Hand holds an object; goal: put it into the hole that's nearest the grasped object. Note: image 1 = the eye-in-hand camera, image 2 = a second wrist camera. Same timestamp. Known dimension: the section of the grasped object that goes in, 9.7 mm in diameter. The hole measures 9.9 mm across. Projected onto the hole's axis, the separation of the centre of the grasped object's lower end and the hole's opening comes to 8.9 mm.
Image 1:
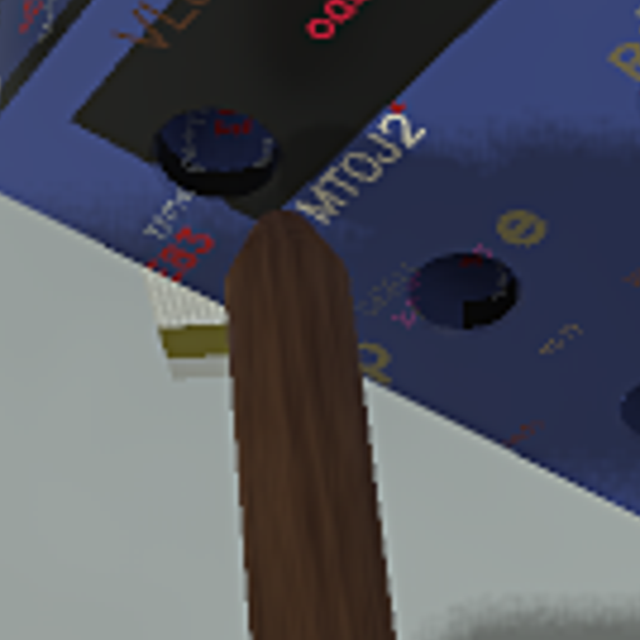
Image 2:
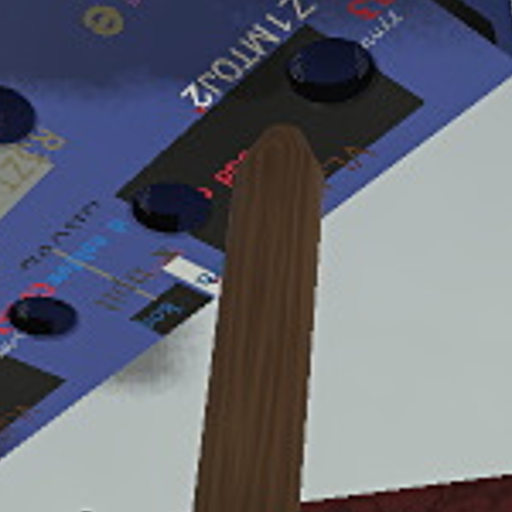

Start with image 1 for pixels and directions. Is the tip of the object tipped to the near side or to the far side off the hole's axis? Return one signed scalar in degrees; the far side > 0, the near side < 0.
1.7

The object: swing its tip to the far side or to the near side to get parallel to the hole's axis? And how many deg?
1.7° to the near side

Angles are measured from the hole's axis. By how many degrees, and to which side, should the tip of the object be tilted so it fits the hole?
6.2° to the right

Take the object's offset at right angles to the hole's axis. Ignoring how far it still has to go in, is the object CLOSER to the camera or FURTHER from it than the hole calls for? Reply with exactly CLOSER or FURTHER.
CLOSER

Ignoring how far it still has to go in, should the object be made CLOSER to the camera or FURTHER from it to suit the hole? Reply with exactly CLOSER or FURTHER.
FURTHER
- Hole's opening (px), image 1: [216, 159]
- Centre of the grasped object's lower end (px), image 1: [281, 231]
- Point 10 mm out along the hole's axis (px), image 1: [209, 250]
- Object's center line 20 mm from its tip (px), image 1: [301, 429]
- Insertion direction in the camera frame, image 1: [0.00, -0.83, 0.55]
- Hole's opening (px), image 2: [331, 75]
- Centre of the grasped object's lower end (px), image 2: [283, 138]
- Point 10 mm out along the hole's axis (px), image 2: [336, 139]
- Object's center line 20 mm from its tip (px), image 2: [268, 284]
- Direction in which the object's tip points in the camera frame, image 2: [0.11, -0.84, 0.54]
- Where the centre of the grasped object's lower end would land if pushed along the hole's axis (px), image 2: [280, 81]
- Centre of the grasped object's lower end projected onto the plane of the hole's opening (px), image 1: [285, 150]

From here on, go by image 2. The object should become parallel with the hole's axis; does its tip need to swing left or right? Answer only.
Left

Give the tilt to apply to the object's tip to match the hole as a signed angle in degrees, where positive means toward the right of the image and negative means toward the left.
-6.4°

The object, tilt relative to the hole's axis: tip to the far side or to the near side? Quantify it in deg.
0.2° to the near side
